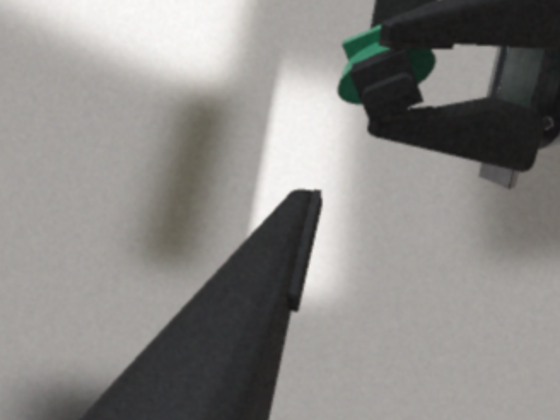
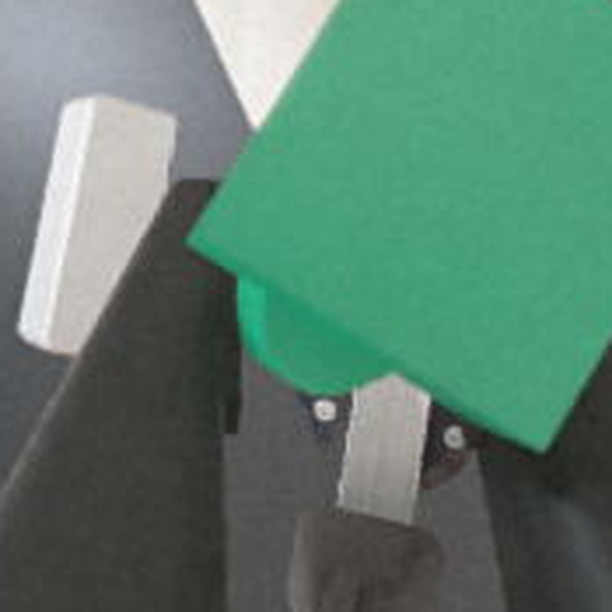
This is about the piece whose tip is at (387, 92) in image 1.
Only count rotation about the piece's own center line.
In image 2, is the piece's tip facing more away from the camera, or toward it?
away
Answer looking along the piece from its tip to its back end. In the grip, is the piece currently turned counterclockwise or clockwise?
counterclockwise
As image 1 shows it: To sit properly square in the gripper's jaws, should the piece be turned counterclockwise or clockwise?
clockwise
